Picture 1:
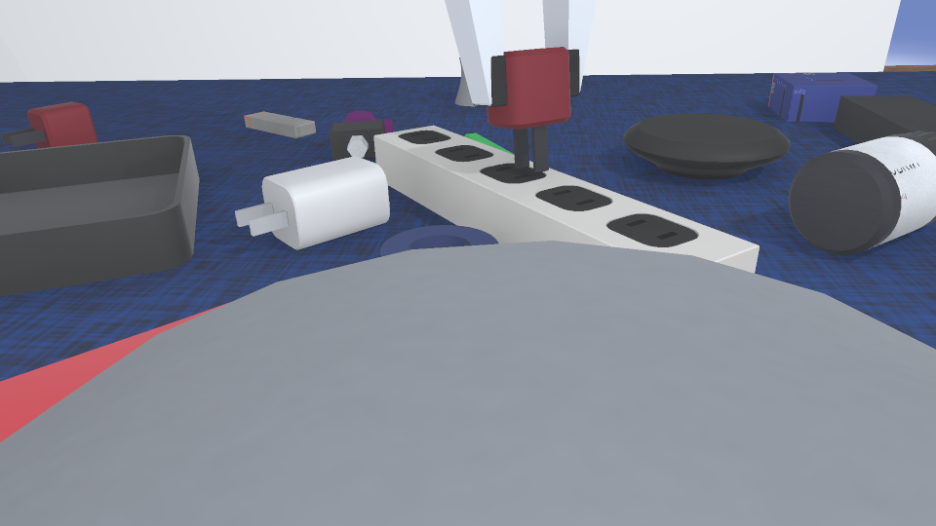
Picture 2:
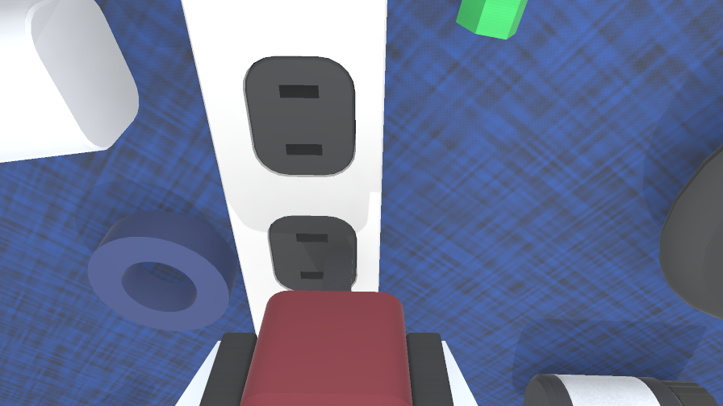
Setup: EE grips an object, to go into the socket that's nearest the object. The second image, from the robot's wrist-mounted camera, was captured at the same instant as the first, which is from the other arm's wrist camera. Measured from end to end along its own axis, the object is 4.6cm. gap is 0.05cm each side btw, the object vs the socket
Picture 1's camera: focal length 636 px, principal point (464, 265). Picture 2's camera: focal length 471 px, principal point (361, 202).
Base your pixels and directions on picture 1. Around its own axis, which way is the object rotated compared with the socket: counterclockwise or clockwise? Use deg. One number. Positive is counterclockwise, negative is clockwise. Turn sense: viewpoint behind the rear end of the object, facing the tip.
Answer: -1
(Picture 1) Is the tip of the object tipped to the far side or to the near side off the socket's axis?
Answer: near side
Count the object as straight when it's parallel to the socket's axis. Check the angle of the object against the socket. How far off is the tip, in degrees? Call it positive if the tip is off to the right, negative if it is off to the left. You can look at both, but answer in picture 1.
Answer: +4°
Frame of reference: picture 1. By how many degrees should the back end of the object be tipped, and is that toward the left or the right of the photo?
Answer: 4°, toward the right.
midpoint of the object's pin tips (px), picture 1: (531, 169)
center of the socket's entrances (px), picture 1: (512, 172)
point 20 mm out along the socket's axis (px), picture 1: (512, 123)
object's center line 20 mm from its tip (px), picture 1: (529, 119)
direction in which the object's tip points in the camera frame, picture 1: [0.08, 0.94, 0.32]
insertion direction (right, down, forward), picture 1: [0.03, 0.90, 0.43]
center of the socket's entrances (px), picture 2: (313, 257)
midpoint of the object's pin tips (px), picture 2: (339, 273)
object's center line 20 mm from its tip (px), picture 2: (335, 333)
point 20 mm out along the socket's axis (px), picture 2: (303, 324)
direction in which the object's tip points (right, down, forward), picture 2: [0.01, -0.51, 0.86]
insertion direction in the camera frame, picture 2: [0.02, -0.61, 0.79]
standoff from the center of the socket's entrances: 1.0 mm
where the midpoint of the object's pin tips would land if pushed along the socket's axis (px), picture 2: (340, 270)
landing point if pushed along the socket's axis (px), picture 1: (531, 172)
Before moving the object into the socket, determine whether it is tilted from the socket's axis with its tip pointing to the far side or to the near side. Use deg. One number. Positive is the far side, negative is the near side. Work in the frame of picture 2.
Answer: 7
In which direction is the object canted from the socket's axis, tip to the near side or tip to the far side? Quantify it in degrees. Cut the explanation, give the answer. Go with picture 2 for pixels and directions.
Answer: 7° to the far side
